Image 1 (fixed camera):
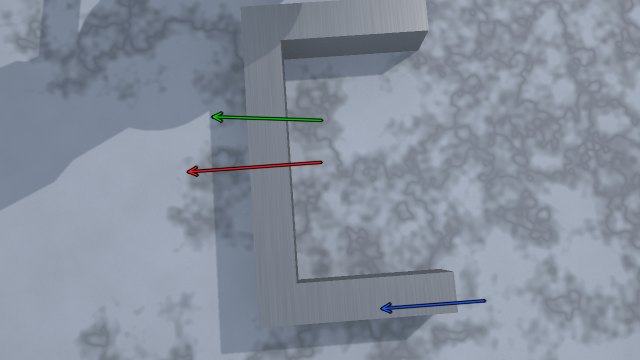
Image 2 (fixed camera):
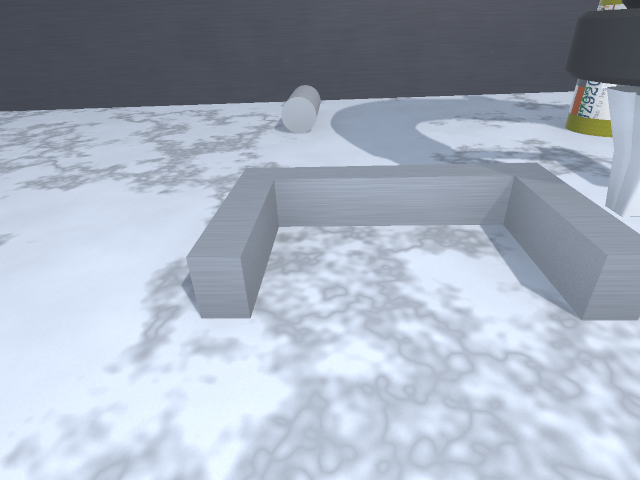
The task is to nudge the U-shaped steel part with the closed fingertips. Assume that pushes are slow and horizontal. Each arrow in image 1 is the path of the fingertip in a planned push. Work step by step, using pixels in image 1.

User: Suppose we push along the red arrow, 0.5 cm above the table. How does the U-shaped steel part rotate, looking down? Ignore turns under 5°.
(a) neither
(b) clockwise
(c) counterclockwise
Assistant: Center of mass: [315, 160]
Path: [321, 162] to [188, 171]
The line of the push goes through the center of mass.
That leaves almost no lever to turn it.
Answer: a
